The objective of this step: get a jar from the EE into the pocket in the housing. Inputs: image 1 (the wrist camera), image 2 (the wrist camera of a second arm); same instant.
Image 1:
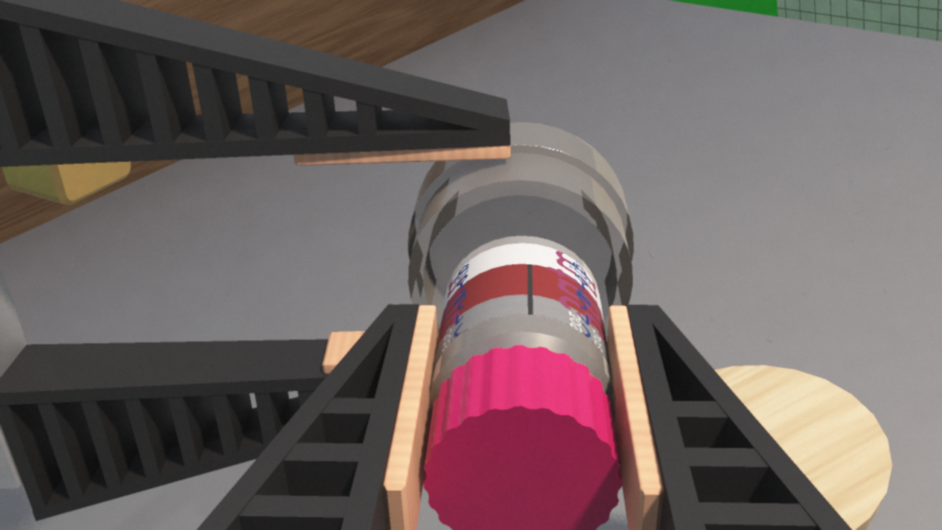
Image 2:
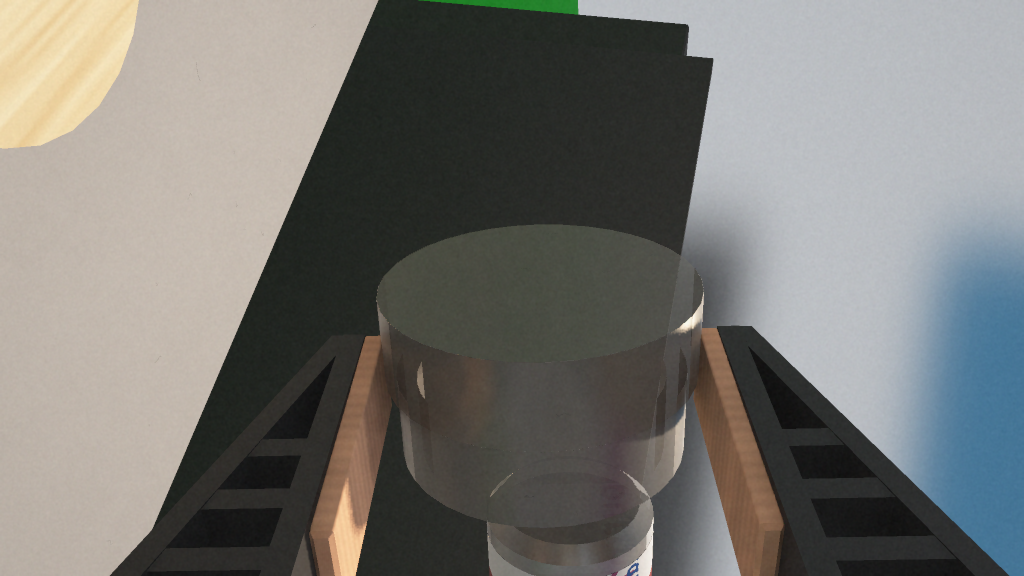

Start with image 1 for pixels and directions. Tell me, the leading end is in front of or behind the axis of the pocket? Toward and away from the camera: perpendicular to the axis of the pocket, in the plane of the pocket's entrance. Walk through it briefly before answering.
Image 1: leading end at (521, 298), pocket at (519, 283)
Image 2: leading end at (569, 497), pocket at (542, 436)
Let g be the gap along the axis, d the offset away from image 1's camera, and s the offset to the right in image 1
s ≈ 0.4 mm
In image 1 it looks 2.3 mm out along the axis: 0.5 g + 0.87 d = 2.3
In image 2 it looks 8.8 mm out along the axis: 0.83 g - 0.56 s = 8.8
Solving: g = 10.9 mm, d = -3.6 mm
Final answer: in front
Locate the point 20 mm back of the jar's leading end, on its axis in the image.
(521, 371)
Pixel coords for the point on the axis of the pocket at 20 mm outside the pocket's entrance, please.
(518, 348)
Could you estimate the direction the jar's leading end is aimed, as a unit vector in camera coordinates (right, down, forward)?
[0.05, -0.48, 0.87]
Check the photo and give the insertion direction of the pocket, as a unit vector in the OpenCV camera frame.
[0.06, -0.48, 0.87]
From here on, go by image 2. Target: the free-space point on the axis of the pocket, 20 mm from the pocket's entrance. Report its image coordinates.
(545, 548)
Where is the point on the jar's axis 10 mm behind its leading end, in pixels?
(569, 550)
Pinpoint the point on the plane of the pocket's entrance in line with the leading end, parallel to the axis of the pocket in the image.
(568, 434)
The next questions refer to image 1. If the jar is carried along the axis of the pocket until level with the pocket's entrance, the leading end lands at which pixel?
(522, 265)
